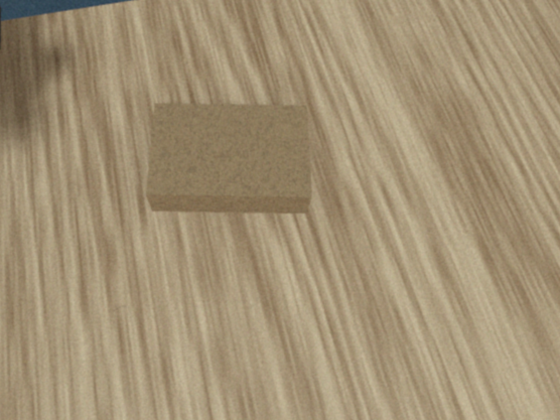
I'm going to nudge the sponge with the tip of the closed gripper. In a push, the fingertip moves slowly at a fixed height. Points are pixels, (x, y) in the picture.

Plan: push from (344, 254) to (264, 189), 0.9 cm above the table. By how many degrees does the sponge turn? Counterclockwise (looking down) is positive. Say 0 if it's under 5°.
11
